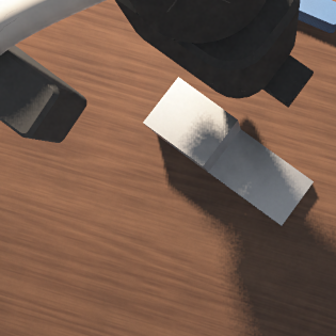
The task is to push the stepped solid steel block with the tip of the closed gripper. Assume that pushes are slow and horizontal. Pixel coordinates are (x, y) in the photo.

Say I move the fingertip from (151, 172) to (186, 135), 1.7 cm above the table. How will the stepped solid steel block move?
It slides, and turns clockwise by about 10° (seen from above).
